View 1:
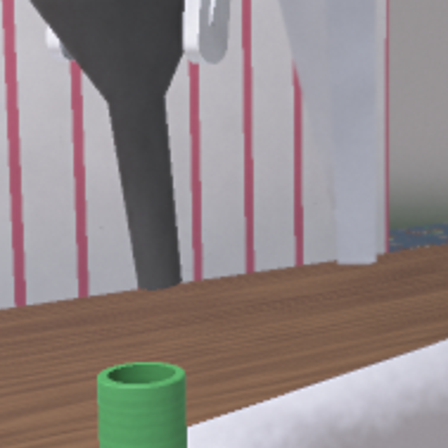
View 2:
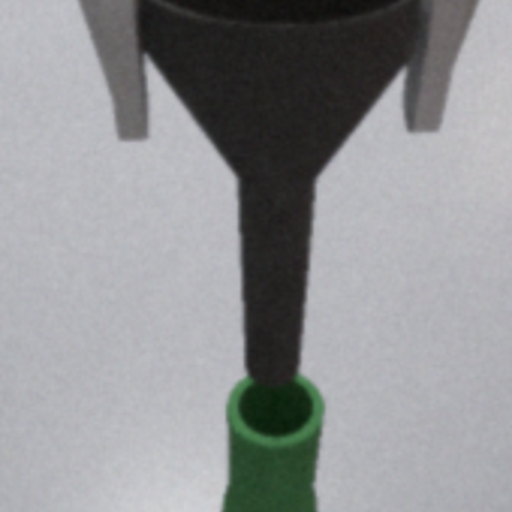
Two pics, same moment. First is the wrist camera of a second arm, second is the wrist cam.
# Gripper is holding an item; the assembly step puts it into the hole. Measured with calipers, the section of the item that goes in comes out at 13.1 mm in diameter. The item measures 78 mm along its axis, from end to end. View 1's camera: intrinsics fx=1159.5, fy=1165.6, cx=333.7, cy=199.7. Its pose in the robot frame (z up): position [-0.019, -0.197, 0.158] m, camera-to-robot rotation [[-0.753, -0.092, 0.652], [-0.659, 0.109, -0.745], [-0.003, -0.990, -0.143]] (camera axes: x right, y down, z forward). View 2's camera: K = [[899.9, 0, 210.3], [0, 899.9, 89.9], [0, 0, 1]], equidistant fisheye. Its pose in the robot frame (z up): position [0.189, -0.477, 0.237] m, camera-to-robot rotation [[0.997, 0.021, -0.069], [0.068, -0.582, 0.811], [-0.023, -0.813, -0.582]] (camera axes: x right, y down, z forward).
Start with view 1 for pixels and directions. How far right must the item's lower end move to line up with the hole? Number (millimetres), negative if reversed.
-4.9

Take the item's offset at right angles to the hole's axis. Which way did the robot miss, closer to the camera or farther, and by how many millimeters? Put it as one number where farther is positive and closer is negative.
+2.5 mm

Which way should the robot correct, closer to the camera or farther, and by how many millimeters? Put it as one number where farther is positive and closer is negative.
-2.5 mm

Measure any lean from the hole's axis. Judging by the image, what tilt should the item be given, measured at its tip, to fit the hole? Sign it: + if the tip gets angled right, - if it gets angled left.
-5.7°

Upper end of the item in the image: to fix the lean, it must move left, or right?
right

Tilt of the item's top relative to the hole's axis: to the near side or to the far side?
Near side

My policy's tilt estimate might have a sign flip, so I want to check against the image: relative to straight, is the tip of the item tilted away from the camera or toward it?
The tip is tilted away from the camera.

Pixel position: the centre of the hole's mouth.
[141, 373]

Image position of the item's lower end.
[160, 282]

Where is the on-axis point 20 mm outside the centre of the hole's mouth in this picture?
[139, 291]

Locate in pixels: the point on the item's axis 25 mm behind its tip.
[146, 180]

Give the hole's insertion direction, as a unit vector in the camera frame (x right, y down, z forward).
[0.00, 0.99, 0.14]

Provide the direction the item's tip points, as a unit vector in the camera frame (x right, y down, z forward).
[0.09, 0.96, 0.25]

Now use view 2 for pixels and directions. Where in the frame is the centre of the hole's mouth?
[275, 406]

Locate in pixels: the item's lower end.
[272, 366]

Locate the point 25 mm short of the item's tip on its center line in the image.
[274, 264]

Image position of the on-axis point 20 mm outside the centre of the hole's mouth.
[278, 348]

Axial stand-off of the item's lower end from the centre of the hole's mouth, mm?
21.3 mm

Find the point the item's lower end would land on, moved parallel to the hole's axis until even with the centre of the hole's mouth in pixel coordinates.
[269, 427]

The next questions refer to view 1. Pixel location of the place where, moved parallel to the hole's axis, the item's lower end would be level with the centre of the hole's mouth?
[162, 369]

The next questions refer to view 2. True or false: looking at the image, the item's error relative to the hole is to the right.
False

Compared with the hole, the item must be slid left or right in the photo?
Right
